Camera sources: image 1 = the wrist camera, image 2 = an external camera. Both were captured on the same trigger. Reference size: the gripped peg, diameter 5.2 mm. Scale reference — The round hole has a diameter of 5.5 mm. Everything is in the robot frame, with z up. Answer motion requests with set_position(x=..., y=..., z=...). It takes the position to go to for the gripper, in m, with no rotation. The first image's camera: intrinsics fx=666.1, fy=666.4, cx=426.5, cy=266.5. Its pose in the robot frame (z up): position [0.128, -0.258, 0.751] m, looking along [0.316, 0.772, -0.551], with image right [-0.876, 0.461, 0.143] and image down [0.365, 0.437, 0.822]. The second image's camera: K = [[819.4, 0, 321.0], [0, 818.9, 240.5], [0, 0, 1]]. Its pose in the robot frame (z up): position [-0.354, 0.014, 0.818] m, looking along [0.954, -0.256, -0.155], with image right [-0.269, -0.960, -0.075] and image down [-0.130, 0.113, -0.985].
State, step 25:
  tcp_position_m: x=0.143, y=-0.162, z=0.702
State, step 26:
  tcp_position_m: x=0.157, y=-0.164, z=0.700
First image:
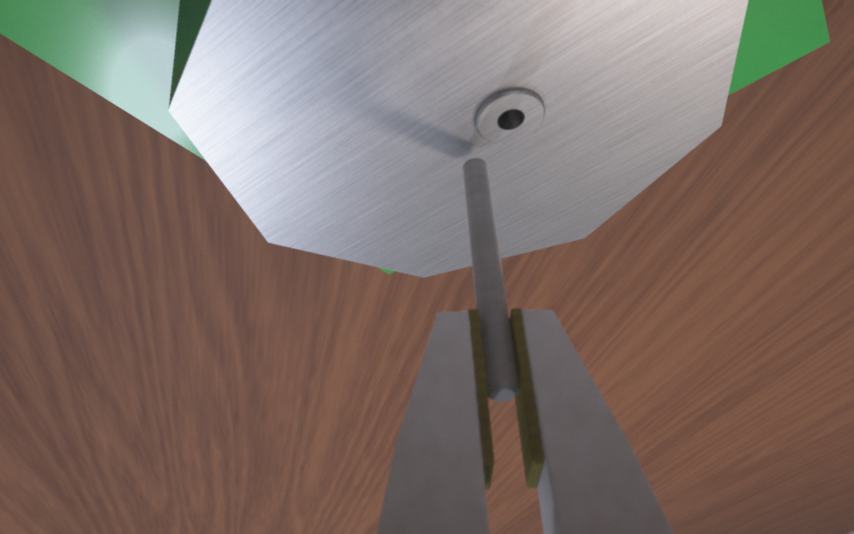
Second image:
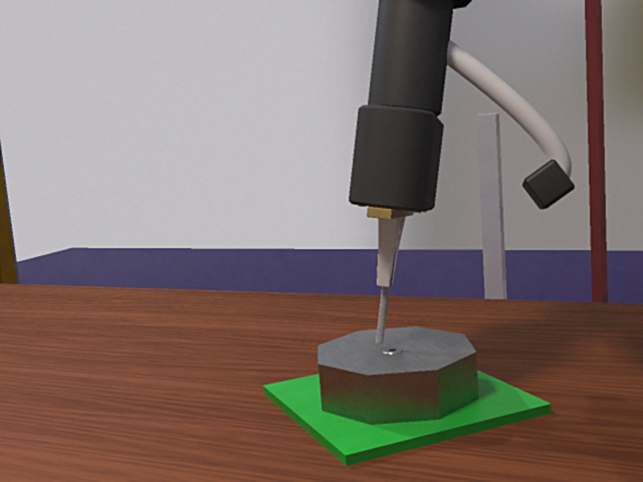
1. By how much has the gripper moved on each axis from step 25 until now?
x=0.014, y=-0.002, z=-0.002
